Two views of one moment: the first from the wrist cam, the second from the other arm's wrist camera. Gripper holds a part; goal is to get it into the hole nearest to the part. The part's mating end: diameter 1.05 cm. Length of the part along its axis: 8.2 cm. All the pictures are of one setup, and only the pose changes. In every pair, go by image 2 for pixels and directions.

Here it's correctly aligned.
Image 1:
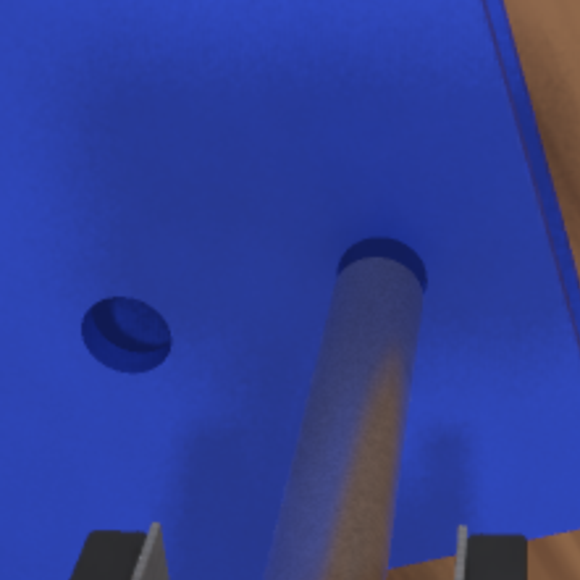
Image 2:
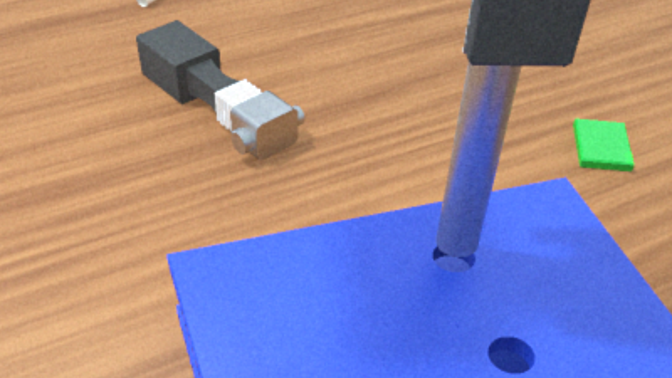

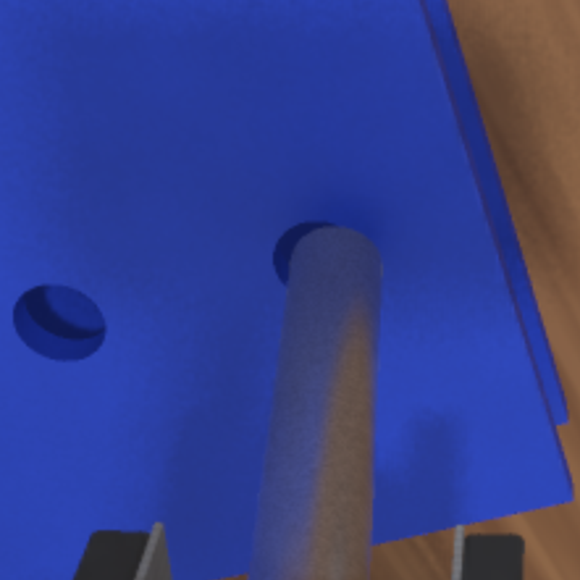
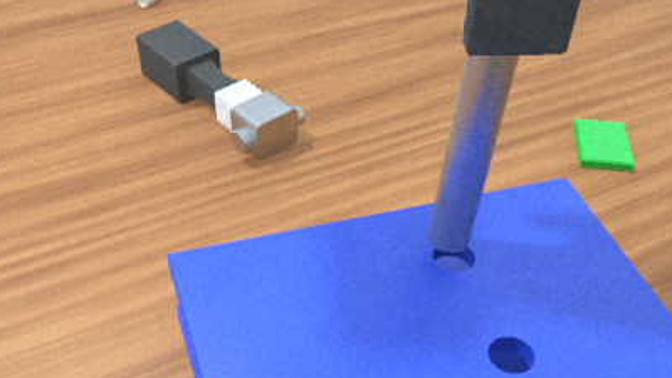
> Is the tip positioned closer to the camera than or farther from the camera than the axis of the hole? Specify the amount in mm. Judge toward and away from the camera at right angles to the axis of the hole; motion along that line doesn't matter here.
farther, 1.9 mm
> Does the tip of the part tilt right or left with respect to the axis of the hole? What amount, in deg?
left, 2°
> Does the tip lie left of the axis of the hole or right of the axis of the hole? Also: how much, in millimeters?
left, 2.3 mm
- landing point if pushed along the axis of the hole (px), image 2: x=446, y=249
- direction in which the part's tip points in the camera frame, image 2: [-0.10, 0.65, 0.75]

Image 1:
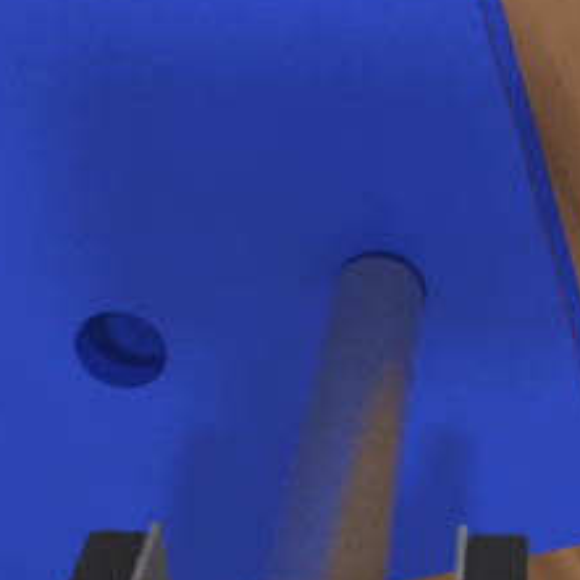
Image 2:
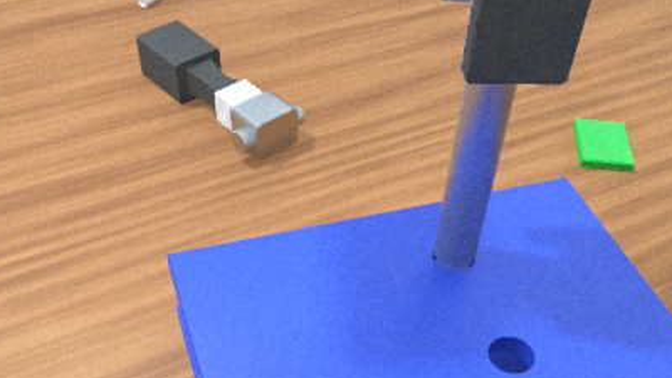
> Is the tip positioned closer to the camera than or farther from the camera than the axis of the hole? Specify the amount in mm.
closer, 0.1 mm
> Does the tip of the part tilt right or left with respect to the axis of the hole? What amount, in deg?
0°
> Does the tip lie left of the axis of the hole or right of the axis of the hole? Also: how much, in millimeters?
0.0 mm
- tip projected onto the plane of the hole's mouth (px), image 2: x=453, y=257
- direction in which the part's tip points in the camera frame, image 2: [-0.06, 0.62, 0.78]

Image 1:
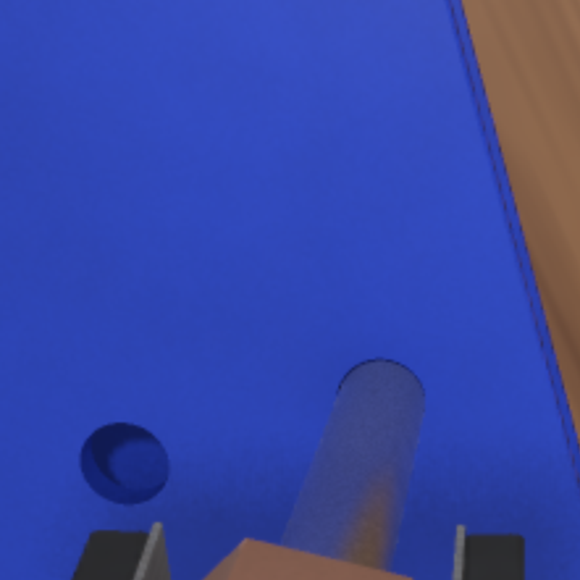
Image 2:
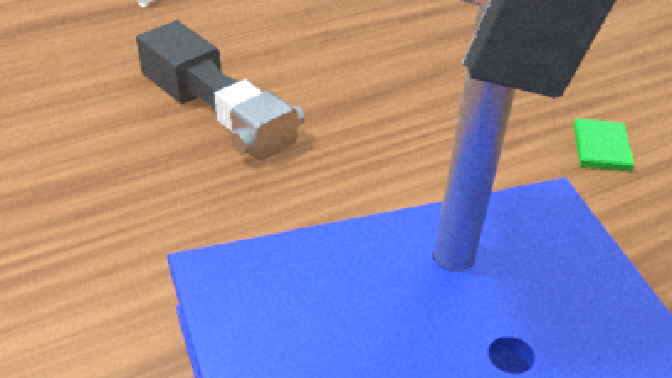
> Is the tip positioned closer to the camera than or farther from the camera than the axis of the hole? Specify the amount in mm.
farther, 0.1 mm
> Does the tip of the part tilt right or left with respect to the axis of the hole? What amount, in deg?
0°
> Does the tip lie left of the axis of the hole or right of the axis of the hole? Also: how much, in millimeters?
0.0 mm
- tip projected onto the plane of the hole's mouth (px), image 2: x=454, y=256
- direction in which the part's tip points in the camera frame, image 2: [-0.06, 0.62, 0.78]

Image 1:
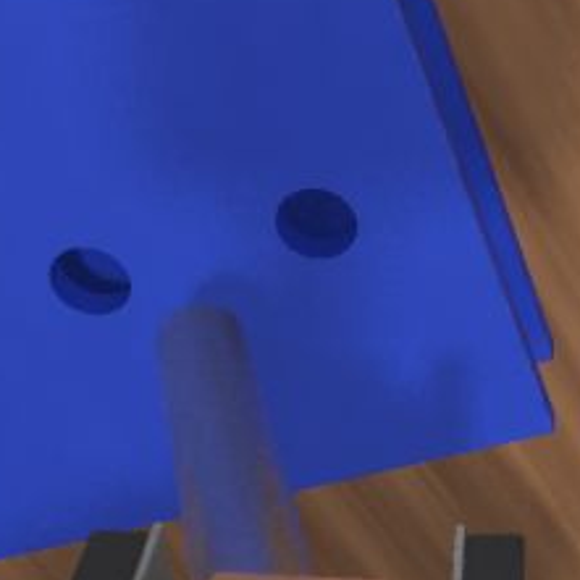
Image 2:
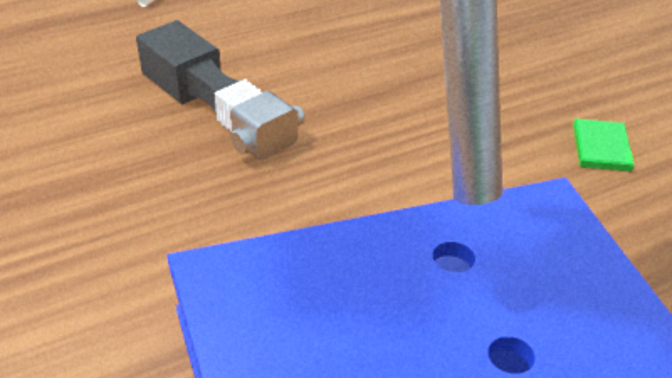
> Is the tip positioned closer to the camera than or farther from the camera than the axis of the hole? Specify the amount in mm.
closer, 9.8 mm
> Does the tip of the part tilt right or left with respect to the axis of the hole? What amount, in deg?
right, 14°
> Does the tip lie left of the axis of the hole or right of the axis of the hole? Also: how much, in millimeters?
right, 2.3 mm
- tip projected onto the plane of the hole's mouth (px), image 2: x=457, y=286
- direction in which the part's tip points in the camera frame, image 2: [0.14, 0.80, 0.58]

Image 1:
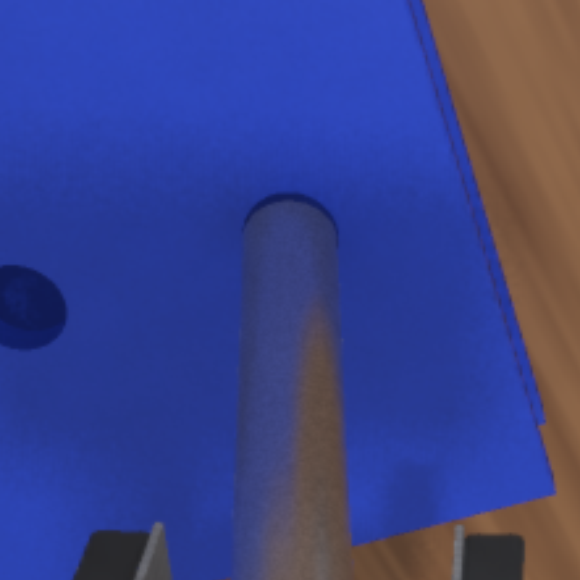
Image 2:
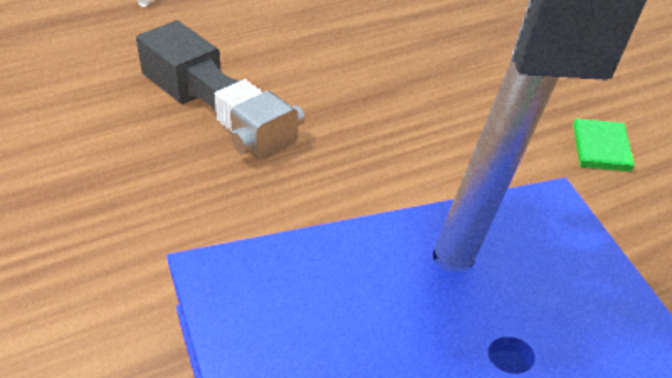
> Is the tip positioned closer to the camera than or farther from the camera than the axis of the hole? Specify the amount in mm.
0.0 mm
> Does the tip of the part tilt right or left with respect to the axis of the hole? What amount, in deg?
left, 9°
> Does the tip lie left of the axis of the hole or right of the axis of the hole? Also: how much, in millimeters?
0.0 mm
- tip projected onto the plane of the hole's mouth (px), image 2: x=453, y=256
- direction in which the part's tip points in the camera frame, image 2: [-0.24, 0.66, 0.71]
